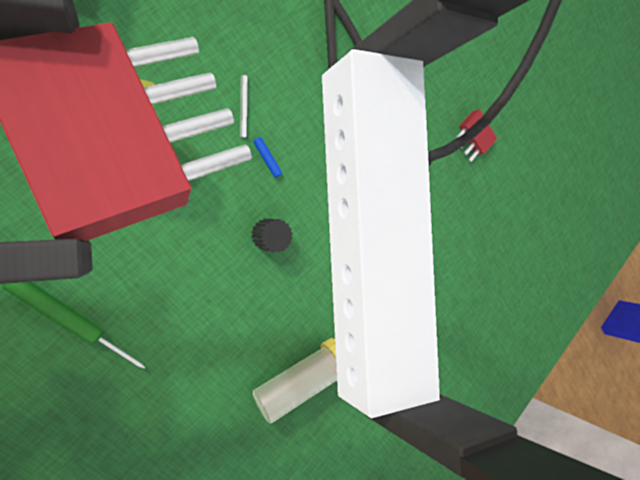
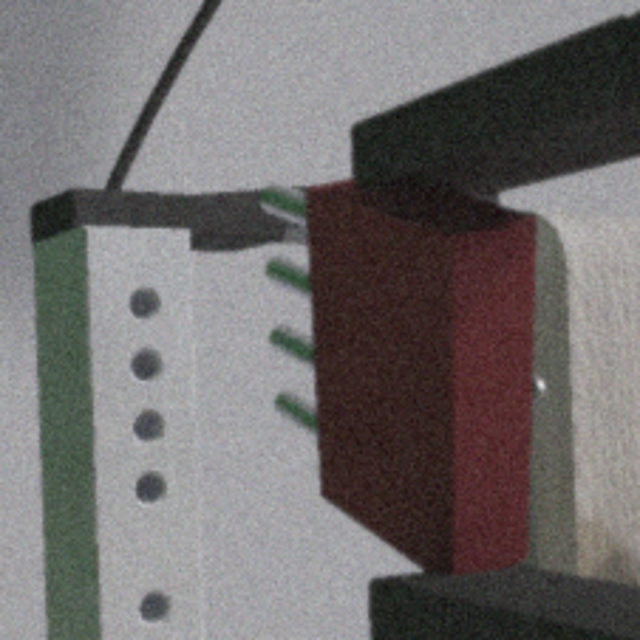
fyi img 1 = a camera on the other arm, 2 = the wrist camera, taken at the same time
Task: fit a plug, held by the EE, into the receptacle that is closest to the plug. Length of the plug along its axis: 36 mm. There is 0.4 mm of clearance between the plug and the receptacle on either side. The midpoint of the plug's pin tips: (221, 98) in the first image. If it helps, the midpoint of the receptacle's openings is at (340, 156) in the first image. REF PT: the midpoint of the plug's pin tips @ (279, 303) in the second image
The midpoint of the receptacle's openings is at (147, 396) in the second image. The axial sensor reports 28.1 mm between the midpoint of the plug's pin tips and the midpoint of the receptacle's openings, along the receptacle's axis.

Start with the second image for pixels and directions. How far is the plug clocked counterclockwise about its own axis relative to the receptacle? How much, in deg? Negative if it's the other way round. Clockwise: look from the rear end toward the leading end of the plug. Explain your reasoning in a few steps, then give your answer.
Across its leading end, its midline runs from (272, 185) to (286, 413)
Matched to the receptacle, that would run from (296, 183) to (262, 417)
So it's rolled about 13° counterclockwise
=> +13

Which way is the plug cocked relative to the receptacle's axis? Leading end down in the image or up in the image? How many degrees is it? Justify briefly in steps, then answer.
Leading end at (279, 303)
30 mm back along its center line: (450, 390)
If it were straight, that would be at (453, 276)
The difference has a component of 112.9 px down in the image
At about 11.19 px/mm, that's 112.9 / 11.19 = 10.1 mm
Its rear end leans asin(10.1 / 30) = 20° that way, so its leading end points up in the image
=> Up, 20°

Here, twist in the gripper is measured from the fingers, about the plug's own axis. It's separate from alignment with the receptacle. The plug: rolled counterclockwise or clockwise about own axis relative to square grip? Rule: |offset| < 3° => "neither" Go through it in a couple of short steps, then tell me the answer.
Across its leading end, its midline runs from (272, 185) to (286, 413)
Square in the fingers, that would run from (297, 183) to (262, 417)
So it's rolled about 13° counterclockwise
=> Counterclockwise

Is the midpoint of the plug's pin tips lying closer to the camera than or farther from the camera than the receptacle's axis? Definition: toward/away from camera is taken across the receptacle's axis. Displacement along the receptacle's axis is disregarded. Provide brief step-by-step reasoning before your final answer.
The second image: leading end at (279, 303), receptacle at (147, 396)
The first image: leading end at (221, 98), receptacle at (340, 156)
Let g be the gap along the axis, d the offset away from the second image's camera, and s the offset downward in the second image
s ≈ -9.5 mm
In the second image it looks 14.8 mm out along the axis: 0.41 g + 0.91 d + 0.07 s = 14.8
In the first image it looks 24.1 mm out along the axis: 0.88 g - 0.45 d - 0.13 s = 24.1
Solving: g = 28.2 mm, d = 4.3 mm
=> Farther

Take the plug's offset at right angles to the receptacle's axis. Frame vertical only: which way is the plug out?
Toward the top

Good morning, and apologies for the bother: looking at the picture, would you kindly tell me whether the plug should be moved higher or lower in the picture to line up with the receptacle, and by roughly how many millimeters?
Lower, by 9.5 mm

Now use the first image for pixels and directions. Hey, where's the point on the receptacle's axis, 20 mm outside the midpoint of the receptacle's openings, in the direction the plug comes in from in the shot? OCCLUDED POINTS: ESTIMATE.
(258, 153)

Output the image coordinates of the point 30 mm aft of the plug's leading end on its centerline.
(56, 141)

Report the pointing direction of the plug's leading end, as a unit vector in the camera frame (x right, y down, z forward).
[0.82, -0.38, 0.42]

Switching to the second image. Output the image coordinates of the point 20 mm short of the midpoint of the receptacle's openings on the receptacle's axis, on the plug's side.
(219, 394)

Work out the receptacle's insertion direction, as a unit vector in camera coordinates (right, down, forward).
[-0.48, 0.02, 0.88]

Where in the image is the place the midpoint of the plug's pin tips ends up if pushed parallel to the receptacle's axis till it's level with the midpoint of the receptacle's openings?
(169, 321)

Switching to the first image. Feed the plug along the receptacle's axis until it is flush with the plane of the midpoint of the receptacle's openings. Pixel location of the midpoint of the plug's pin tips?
(346, 110)

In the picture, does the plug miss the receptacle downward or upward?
It misses upward in the picture.

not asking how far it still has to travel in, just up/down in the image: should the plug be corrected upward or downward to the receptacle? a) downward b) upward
a
